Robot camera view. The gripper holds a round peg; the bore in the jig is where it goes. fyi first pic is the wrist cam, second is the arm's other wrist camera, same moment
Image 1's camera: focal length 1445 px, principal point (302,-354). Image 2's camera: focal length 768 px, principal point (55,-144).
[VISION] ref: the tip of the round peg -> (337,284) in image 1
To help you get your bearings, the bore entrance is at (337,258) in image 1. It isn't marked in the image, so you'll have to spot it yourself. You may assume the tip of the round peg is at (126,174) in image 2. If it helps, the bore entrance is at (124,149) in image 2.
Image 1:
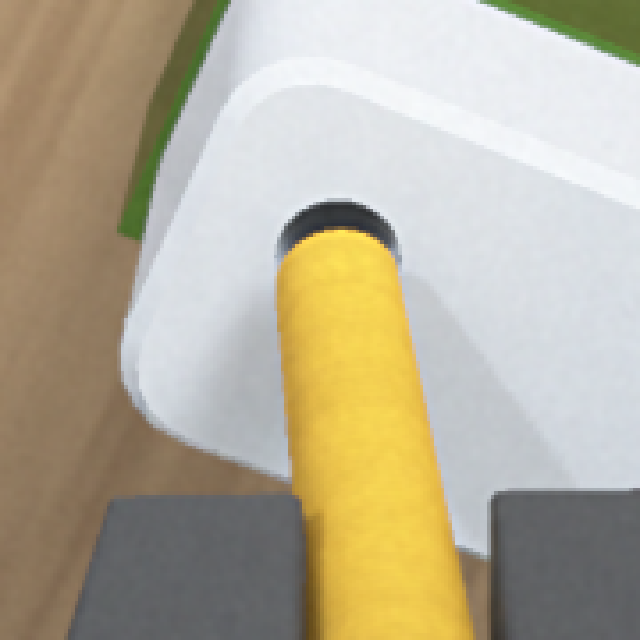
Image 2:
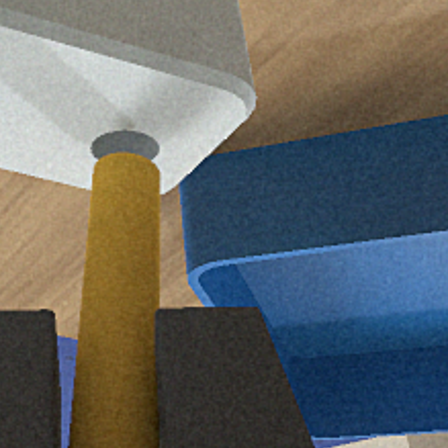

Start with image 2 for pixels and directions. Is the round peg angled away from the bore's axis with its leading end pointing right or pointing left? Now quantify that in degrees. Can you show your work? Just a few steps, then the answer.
Leading end at (126,174)
20 mm back along its center line: (118,347)
If it were straight, that would be at (133,359)
The difference has a component of 14.2 px left
At about 9.8 px/mm, that's 14.2 / 9.8 = 1.4 mm
Its tail end leans asin(1.4 / 20) = 4° that way, so its leading end points right
Final answer: Right, 4 degrees

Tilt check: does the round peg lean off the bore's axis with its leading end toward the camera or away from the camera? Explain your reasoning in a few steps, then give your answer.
If it were straight, the round peg would be seen about 62° from end-on
It's seen about 55° from end-on
Its tail end leans 62 - 55 = 7° toward the camera, so its leading end points away from the camera
Final answer: Away
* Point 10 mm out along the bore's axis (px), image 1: (340,346)
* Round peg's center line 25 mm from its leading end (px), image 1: (386,621)
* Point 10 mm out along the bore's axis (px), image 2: (127,228)
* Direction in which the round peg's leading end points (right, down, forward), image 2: [0.12, -0.53, 0.84]
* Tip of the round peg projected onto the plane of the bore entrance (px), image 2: (125,149)
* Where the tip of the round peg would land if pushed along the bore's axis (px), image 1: (336,257)
